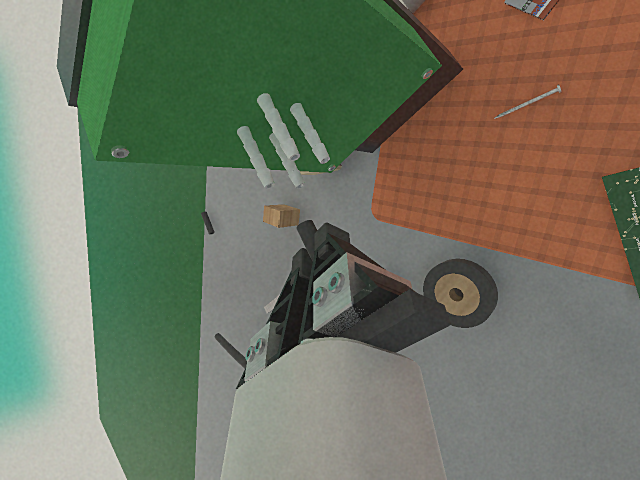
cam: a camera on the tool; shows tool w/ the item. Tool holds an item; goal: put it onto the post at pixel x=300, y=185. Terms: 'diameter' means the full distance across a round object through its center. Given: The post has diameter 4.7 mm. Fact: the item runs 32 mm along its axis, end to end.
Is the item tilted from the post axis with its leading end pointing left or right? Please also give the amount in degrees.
0°
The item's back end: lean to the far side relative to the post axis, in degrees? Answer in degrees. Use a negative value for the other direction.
0
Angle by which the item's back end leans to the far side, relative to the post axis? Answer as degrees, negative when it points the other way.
0
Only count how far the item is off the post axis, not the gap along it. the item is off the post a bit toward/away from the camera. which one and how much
away, 19.5 mm
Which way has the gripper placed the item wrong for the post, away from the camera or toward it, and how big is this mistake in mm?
Away from the camera, 19.5 mm.
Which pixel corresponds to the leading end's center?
[304, 224]
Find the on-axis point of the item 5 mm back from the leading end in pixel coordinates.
[309, 234]
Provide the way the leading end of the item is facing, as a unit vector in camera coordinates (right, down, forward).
[-0.44, -0.86, 0.26]
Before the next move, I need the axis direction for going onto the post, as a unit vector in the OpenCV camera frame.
[-0.44, -0.86, 0.26]
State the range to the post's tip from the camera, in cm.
11.6 cm
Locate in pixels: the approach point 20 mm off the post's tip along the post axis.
[324, 231]
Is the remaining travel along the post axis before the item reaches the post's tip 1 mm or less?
No
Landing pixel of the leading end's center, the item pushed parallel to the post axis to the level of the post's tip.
[296, 208]
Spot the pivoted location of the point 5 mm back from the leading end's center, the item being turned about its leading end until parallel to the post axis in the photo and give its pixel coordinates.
[309, 234]
